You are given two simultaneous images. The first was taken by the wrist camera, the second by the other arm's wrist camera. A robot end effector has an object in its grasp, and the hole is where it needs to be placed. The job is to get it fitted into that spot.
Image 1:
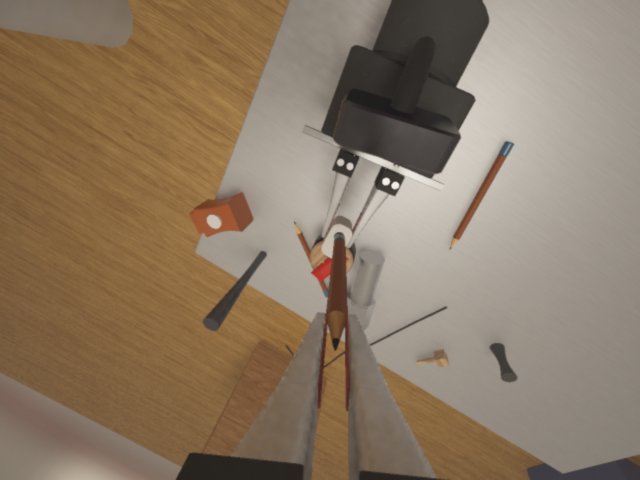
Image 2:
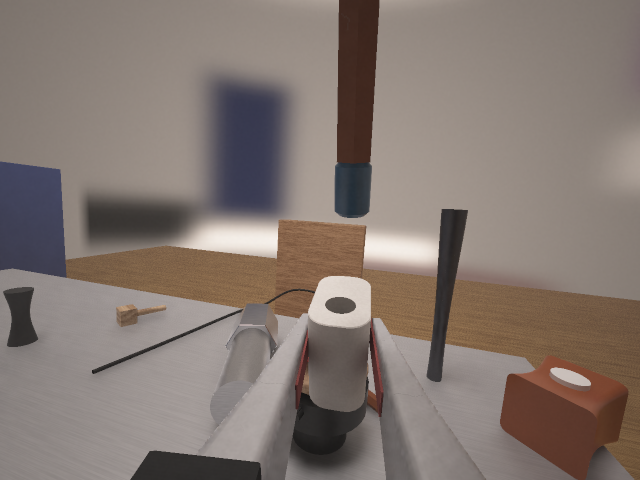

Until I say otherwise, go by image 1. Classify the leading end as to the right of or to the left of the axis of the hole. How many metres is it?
right, 0.0006 m
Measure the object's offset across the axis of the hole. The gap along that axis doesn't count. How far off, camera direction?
9.2 mm too close to the camera.
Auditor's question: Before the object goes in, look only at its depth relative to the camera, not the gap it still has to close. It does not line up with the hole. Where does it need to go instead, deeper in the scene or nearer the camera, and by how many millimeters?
Deeper in the scene, 9.2 mm
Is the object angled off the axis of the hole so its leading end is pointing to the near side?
no
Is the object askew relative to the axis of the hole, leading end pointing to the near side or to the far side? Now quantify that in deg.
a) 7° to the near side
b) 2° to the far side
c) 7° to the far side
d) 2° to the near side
b
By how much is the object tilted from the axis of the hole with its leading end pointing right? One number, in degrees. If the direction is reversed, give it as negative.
-1
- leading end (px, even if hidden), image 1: (339, 238)
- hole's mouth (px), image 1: (339, 237)
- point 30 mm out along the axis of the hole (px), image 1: (337, 248)
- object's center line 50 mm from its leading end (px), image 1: (338, 261)
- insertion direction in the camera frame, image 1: [0.11, -0.32, 0.94]
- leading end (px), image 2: (351, 214)
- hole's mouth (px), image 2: (340, 304)
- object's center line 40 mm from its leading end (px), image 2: (358, 19)
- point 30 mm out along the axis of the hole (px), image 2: (343, 214)
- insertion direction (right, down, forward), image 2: [0.00, 0.94, 0.34]
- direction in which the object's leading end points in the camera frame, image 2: [0.01, 0.93, 0.37]
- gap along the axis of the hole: 0.0323 m
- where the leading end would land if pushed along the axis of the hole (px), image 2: (347, 321)
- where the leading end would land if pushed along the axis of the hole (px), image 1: (341, 227)
